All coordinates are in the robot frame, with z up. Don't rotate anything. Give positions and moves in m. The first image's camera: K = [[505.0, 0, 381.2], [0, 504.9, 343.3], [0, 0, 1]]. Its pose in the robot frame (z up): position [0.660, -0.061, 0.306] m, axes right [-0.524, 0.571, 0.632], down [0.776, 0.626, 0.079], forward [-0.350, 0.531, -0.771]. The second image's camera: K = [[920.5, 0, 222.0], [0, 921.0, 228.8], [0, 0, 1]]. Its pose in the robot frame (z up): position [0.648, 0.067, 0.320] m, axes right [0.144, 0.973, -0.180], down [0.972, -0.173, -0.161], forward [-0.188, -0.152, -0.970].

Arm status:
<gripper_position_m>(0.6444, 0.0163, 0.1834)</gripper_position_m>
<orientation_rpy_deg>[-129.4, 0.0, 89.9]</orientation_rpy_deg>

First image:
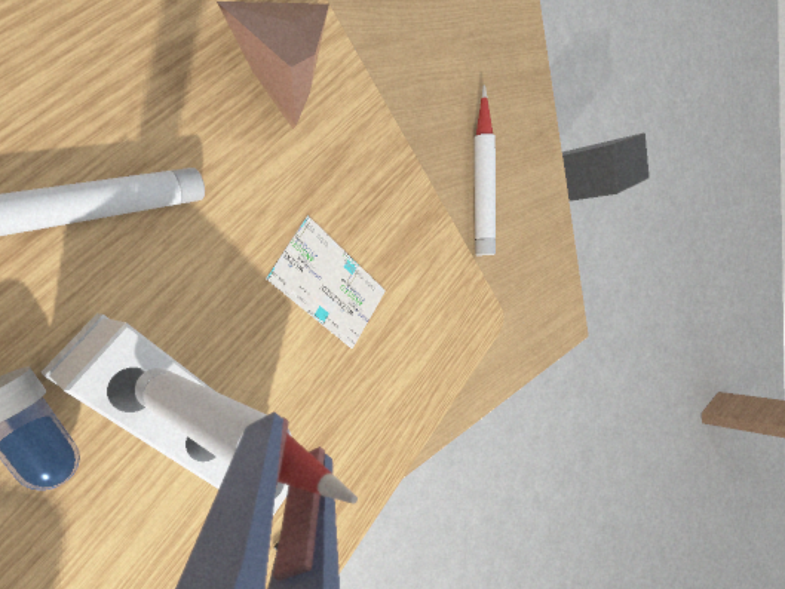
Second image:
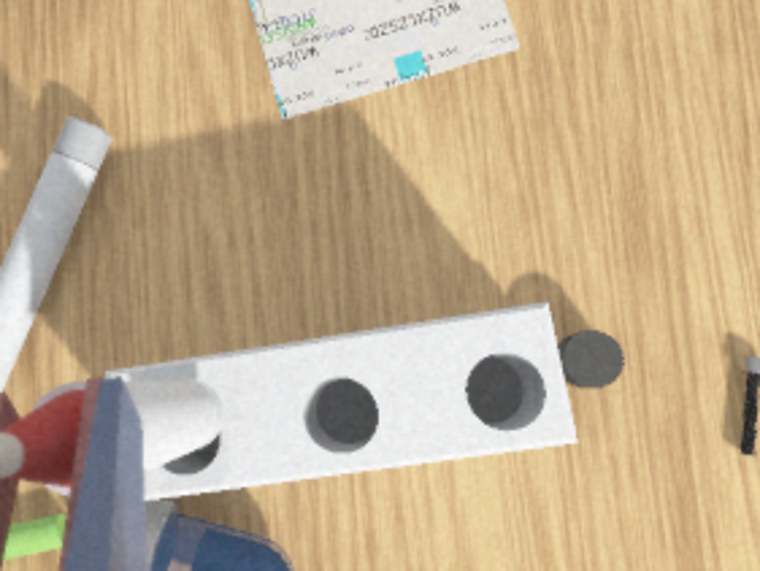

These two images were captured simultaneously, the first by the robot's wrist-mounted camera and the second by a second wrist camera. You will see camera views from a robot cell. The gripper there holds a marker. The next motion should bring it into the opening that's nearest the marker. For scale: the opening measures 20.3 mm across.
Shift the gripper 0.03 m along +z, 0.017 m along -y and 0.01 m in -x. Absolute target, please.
(0.6344, -0.0007, 0.2134)

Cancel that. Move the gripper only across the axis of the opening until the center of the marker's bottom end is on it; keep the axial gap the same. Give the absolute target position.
(0.6505, 0.0115, 0.1834)
